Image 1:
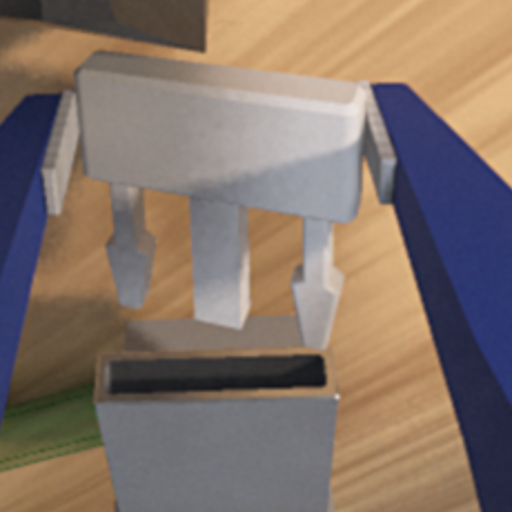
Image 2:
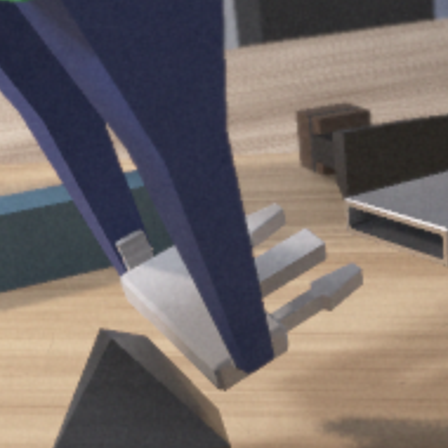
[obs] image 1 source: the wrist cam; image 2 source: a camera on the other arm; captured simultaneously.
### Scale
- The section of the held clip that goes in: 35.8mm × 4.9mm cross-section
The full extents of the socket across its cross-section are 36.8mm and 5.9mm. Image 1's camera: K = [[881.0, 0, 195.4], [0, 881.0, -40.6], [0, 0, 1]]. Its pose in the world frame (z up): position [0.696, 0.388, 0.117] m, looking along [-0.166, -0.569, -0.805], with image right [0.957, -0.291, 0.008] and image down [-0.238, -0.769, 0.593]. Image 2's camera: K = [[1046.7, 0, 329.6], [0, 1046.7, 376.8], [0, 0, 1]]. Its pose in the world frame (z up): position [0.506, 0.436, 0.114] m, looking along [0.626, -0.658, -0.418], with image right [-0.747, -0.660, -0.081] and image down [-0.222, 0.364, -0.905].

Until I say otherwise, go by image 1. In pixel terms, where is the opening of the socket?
(215, 373)

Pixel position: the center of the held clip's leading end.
(222, 315)

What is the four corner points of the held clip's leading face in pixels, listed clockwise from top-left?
(130, 283), (331, 326), (325, 351), (118, 304)

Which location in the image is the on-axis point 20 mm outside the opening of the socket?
(211, 305)

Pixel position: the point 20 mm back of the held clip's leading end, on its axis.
(219, 205)

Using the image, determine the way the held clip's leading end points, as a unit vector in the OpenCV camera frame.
[0.04, 0.93, 0.36]

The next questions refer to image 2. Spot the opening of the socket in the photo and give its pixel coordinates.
(393, 231)

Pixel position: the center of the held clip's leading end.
(317, 242)

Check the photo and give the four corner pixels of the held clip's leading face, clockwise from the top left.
(274, 202), (361, 269), (363, 285), (277, 218)

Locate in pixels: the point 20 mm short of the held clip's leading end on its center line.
(247, 285)

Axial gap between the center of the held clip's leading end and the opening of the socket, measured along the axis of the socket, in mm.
20.3 mm

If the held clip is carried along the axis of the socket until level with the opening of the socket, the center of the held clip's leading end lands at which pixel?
(388, 222)

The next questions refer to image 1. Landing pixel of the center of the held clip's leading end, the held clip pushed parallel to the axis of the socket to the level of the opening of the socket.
(226, 384)

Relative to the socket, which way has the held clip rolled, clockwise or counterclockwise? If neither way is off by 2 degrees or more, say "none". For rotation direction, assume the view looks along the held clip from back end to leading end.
Clockwise

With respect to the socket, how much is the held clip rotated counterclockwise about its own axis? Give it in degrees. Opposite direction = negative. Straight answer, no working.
-18.6

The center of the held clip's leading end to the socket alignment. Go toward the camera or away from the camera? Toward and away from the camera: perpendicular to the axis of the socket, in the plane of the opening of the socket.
Away

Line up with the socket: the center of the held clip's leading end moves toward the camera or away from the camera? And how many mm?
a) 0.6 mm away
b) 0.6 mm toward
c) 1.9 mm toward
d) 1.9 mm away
d

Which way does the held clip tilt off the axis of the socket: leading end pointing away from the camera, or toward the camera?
Toward

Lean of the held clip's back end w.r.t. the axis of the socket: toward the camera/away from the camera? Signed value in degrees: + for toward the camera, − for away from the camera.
-15.0

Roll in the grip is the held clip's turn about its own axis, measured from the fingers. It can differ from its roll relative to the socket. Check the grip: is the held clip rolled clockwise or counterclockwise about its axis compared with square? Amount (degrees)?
Clockwise, 18.6 degrees

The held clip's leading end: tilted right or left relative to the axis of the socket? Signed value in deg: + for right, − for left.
-0.9

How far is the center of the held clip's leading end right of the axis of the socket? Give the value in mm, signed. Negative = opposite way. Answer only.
+1.7

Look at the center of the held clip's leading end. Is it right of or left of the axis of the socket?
Right

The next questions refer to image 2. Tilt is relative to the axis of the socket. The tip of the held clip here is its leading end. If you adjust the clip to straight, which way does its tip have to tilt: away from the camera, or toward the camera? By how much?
Away from the camera, 5.9 degrees
